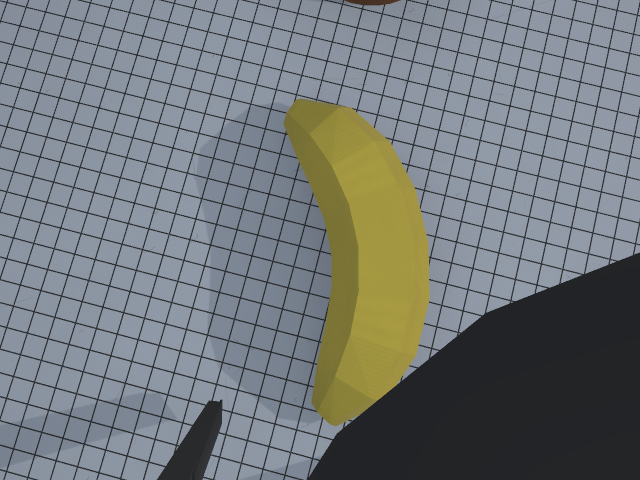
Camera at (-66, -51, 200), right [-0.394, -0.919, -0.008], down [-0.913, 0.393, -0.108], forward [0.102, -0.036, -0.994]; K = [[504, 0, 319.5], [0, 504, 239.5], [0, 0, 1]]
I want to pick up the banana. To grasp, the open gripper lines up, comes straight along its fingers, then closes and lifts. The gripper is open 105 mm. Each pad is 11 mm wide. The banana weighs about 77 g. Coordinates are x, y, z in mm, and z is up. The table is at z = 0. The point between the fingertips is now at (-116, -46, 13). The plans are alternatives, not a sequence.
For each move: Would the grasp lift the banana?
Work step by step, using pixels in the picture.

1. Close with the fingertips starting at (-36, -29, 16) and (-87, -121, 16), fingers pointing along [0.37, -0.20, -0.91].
Open fingertips: (237, 241) and (524, 270)
Their height above the table: 16 mm
Way in: clear.
The fingers overlap it by 19 mm from their tips.
Width at the pads: 35 mm
Once gripped, the pads press on it about 10° from head-on.
Weight: about 77 g
Center of mass: (363, 250)
The pads can hold that.
Answer: Yes

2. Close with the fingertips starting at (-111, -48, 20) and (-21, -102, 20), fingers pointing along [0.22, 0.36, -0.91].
Open fingertips: (366, 417) and (403, 125)
Their height above the table: 20 mm
Way in: clear.
The fingers overlap it by 14 mm from their tips.
They meet a corner or a slope.
That's too steep for friction to hold.
Answer: No
